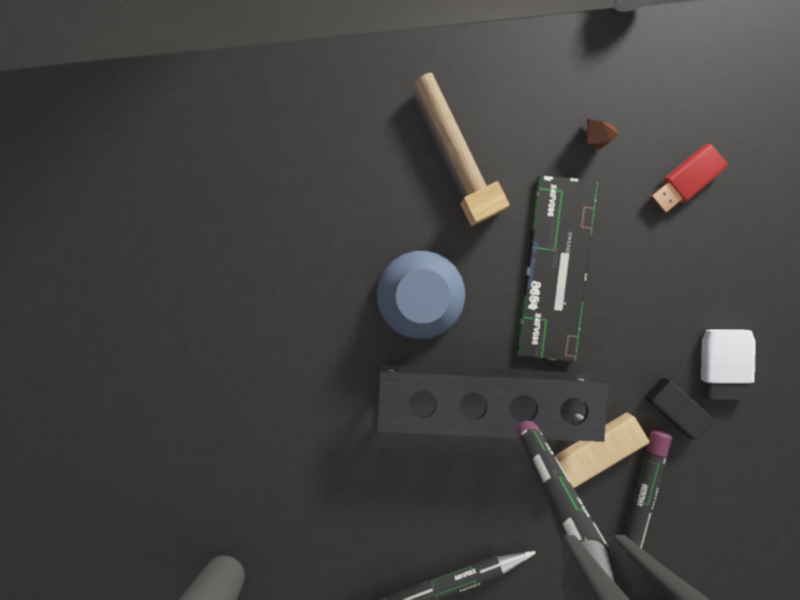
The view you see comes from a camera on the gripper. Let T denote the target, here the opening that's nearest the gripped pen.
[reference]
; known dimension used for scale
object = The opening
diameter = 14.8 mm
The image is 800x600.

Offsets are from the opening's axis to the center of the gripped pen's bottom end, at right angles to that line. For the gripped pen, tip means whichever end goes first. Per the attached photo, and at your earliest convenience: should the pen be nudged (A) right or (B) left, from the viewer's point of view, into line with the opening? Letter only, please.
A
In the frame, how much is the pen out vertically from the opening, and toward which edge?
5 mm, toward the bottom edge
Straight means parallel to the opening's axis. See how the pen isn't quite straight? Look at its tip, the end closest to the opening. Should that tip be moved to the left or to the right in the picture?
Left
